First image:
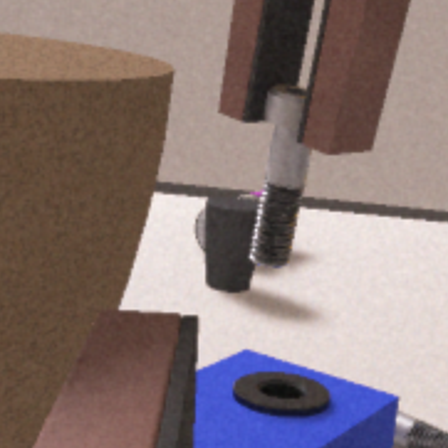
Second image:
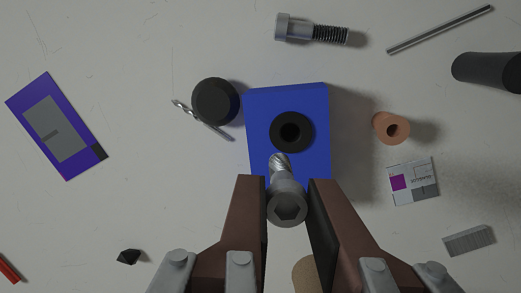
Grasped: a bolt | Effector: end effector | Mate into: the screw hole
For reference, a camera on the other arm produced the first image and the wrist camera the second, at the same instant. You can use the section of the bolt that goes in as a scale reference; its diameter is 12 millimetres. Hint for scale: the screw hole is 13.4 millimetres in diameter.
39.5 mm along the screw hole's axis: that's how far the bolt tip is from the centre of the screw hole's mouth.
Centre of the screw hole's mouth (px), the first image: (282, 389)
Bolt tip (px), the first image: (269, 260)
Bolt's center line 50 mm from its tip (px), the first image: (302, 93)
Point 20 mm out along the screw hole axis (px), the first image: (289, 325)
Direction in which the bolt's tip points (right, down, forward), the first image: [-0.18, 0.94, 0.29]
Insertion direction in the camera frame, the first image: [-0.10, 0.97, 0.22]
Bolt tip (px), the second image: (279, 161)
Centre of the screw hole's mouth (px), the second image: (290, 133)
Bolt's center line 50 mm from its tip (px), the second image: (287, 209)
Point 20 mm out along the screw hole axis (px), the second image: (289, 142)
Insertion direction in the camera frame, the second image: [0.11, -0.31, 0.94]
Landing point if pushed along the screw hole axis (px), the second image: (282, 141)
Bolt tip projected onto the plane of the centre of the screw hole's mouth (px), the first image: (255, 387)

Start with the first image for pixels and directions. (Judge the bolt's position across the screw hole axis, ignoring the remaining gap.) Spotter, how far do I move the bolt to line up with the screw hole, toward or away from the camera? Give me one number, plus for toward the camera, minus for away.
-1 mm

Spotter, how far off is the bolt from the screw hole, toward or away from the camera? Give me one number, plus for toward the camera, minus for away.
+1 mm

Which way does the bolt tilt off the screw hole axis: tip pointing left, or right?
Left

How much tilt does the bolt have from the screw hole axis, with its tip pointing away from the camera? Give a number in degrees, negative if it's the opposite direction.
5

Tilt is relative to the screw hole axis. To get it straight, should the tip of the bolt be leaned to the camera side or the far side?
Lean it 5° to the camera side.
